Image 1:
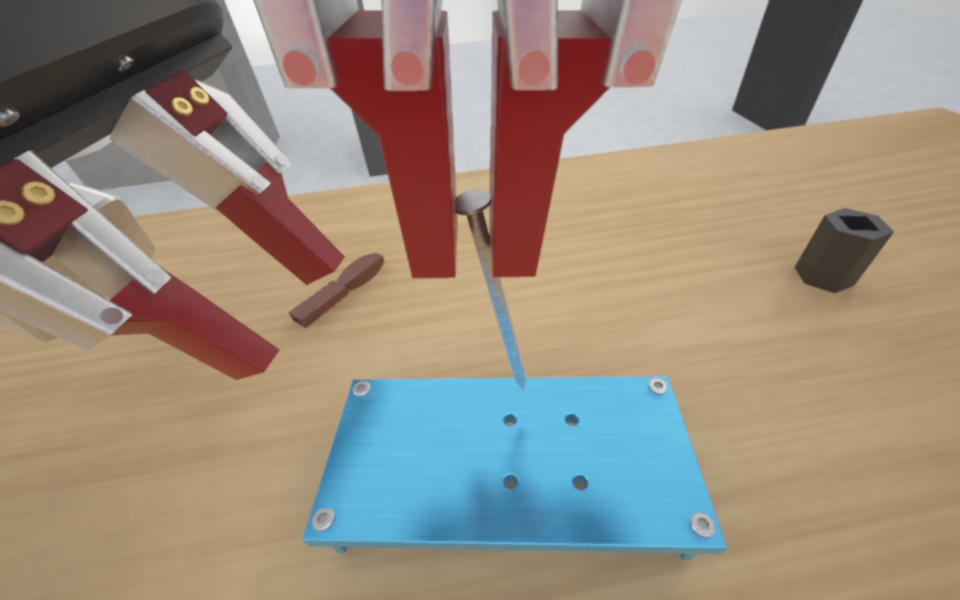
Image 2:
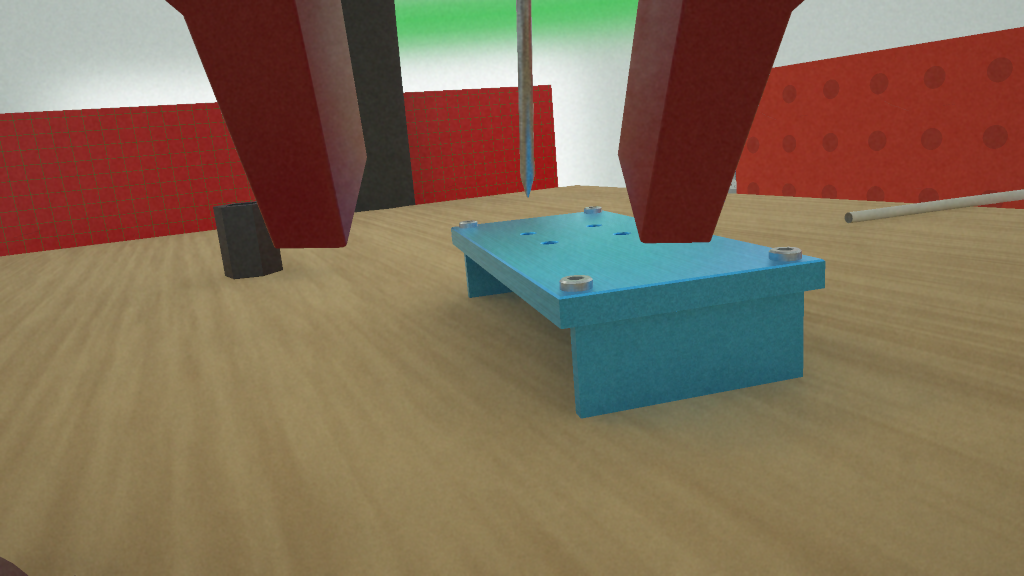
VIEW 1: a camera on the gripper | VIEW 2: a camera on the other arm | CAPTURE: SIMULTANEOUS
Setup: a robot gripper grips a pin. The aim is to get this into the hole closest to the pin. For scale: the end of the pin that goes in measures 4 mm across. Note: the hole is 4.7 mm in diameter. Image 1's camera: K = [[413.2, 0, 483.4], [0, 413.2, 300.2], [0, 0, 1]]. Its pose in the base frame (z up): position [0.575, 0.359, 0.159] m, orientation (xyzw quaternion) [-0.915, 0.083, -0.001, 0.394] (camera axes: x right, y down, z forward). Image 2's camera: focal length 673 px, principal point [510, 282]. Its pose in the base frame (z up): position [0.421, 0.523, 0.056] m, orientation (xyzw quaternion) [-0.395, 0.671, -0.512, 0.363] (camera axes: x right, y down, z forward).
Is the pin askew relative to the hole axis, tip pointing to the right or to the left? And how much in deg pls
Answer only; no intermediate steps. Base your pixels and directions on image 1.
9 deg right

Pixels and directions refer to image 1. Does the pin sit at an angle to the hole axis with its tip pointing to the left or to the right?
Right

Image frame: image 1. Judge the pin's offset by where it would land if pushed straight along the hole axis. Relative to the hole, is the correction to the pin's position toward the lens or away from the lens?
Toward the lens

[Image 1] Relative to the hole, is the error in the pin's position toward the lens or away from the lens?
Away from the lens

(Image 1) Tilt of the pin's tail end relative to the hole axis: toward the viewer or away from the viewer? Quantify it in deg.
1 deg toward
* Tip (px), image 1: [523, 389]
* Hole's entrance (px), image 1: [509, 419]
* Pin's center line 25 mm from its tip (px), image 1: [510, 343]
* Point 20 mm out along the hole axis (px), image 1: [508, 387]
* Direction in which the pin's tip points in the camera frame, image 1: [0.22, 0.70, 0.68]
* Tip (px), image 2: [527, 197]
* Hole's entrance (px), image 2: [549, 242]
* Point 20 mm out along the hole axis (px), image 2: [544, 170]
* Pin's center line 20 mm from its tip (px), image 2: [526, 125]
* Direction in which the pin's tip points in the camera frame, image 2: [0.03, 0.94, 0.35]
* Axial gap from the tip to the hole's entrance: 12.9 mm
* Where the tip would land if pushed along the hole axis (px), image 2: [531, 242]
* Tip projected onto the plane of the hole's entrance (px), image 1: [523, 409]
